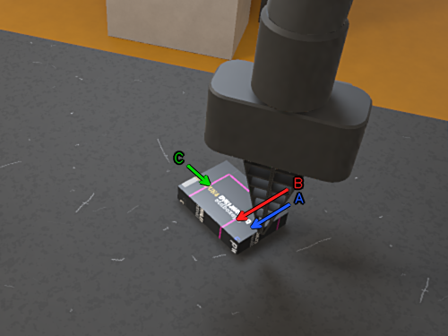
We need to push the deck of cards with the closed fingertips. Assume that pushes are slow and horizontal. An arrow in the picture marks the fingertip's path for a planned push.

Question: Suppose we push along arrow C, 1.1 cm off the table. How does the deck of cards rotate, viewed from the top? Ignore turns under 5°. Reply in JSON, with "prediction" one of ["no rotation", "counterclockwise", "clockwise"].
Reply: {"prediction": "no rotation"}
